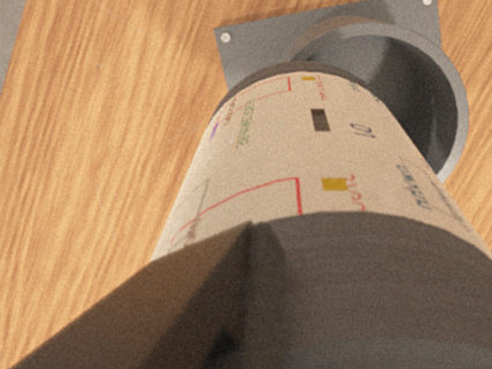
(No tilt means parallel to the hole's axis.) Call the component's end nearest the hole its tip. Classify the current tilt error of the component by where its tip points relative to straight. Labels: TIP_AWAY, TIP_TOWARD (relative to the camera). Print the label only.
TIP_TOWARD
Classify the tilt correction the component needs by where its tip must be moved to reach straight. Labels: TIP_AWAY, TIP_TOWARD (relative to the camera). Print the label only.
TIP_AWAY
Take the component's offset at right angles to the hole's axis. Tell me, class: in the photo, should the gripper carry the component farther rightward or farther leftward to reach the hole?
It should carry it farther rightward.
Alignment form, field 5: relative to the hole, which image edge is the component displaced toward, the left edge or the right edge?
Left edge
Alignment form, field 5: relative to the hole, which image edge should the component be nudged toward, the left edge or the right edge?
Right edge
